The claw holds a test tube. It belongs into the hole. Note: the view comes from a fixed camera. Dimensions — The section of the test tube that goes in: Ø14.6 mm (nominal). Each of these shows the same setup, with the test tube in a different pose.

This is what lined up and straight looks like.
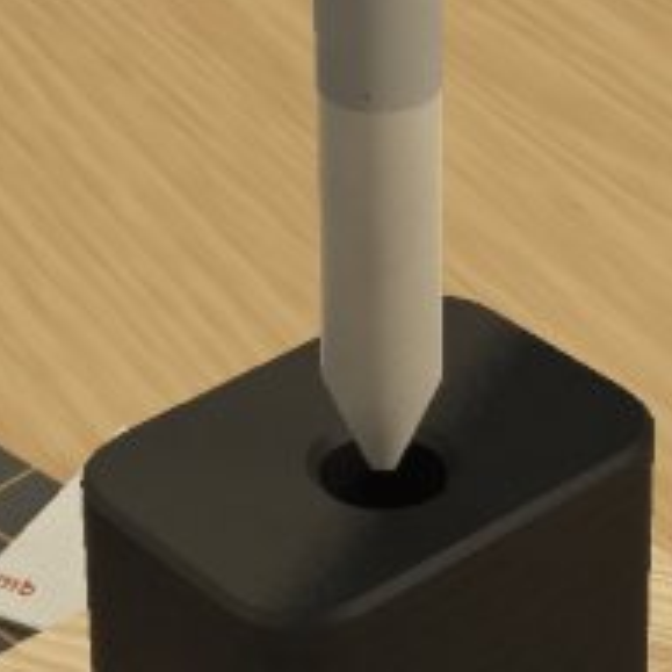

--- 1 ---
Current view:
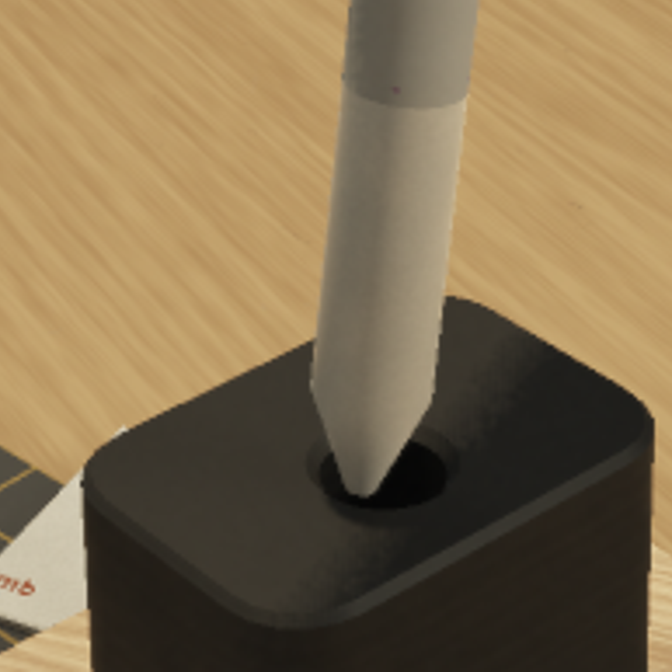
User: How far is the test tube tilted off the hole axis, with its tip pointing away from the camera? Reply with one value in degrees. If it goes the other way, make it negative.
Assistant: -7
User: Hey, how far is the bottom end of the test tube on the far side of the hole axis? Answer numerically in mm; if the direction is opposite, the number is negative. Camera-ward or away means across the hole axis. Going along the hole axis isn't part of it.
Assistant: -6
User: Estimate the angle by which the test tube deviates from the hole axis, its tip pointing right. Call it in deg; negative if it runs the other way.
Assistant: -6
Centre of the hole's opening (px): [382, 462]
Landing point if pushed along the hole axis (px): [360, 492]

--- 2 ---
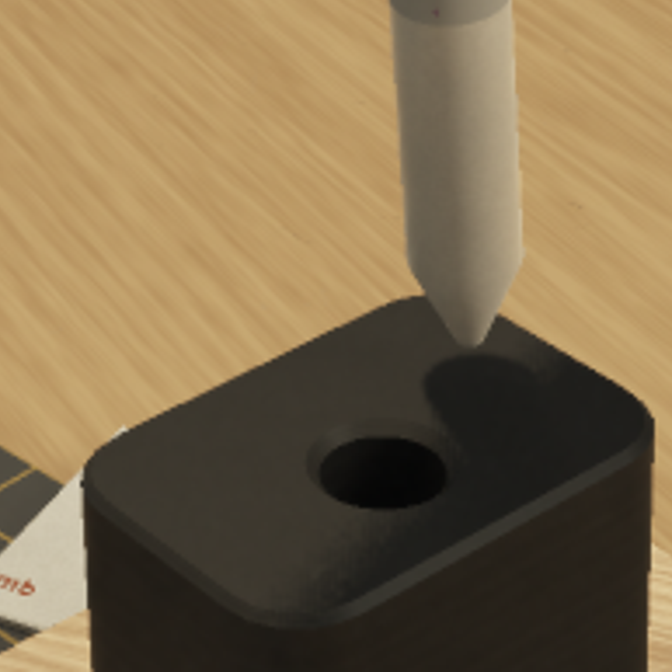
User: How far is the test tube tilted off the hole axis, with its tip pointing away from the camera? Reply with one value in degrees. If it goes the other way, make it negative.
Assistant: 6
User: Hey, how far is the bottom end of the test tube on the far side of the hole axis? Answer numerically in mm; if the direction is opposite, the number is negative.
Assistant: 19
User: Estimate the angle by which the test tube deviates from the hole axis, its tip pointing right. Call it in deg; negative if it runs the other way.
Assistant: 3
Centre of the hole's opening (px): [382, 462]
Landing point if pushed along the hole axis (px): [469, 373]

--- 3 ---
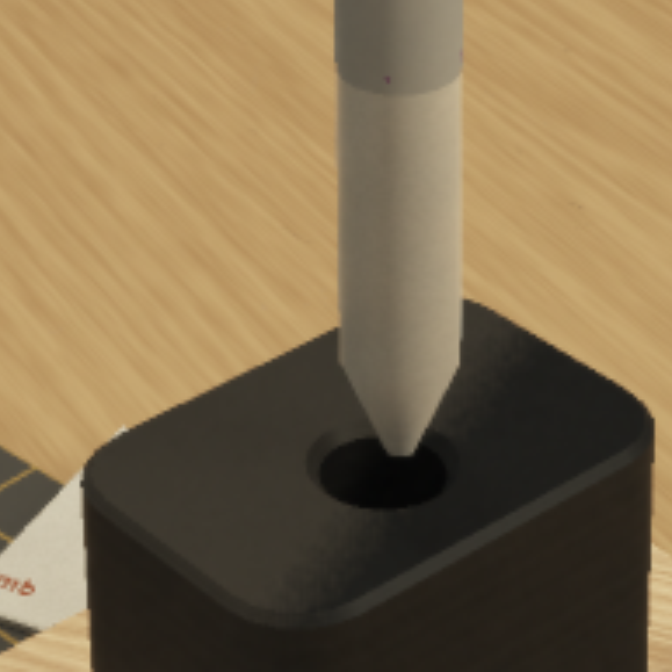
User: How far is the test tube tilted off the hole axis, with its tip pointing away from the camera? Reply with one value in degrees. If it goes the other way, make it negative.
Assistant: -1
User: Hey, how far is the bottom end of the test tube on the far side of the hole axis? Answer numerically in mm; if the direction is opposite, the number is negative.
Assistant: 1
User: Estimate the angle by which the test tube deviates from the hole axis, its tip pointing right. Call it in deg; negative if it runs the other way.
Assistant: 0
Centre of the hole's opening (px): [382, 462]
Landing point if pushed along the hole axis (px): [400, 458]

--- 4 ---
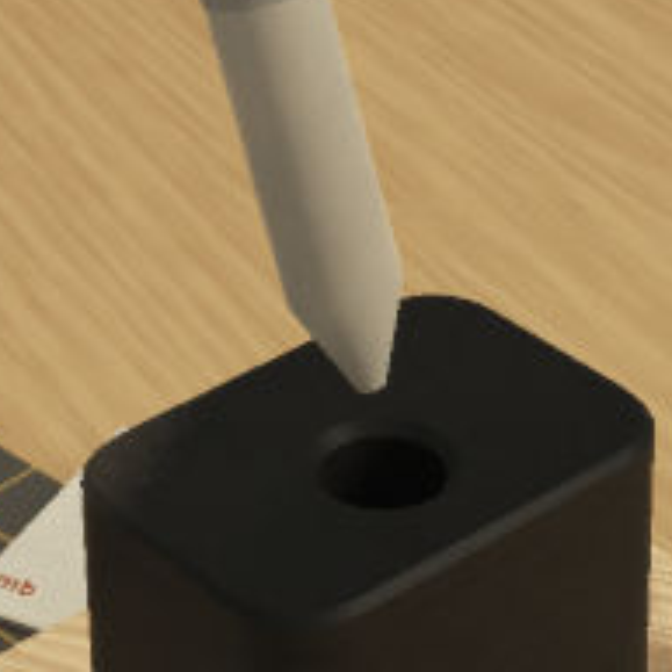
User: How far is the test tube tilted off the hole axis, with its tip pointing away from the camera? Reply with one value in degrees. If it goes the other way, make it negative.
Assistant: -8
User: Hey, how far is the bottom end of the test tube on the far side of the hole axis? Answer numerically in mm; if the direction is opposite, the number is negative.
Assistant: 1
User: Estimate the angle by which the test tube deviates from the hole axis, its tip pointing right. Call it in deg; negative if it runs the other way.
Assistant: 13
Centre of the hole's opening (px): [382, 462]
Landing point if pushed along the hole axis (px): [371, 455]
